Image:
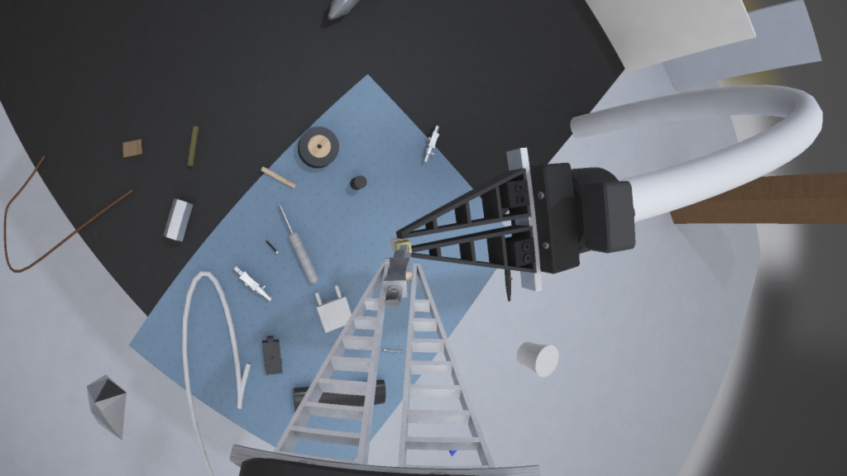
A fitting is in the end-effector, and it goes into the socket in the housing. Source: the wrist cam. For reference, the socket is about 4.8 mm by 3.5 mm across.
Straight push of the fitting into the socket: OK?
Not yet. Swing the fitting's rear end 13.3° right and 16.8° up in the image, pivoting on its tip. Twist it 4.0° counterclockwise, as seen from its rear end. Shift the fitting 1.4 mm right and 1.6 mm down in the image. Then push it straight in.
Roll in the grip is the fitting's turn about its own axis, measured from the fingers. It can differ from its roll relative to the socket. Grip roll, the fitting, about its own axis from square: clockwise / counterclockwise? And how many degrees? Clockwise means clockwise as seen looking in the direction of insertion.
Can't tell exactly from this view: probably between 6.0° clockwise and 25.0° counterclockwise. I'd look again from closer, or from another side.
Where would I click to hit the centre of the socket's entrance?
[404, 248]
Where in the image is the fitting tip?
[404, 247]
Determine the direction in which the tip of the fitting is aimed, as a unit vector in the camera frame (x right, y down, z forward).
[0.03, -0.38, 0.92]
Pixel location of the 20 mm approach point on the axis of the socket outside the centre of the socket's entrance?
[410, 253]
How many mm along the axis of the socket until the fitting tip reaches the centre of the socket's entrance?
Unclear from nearly end-on: probably 6 to 28 mm. A side view would help.
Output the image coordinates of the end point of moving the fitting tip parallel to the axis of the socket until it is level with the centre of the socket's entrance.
[401, 245]
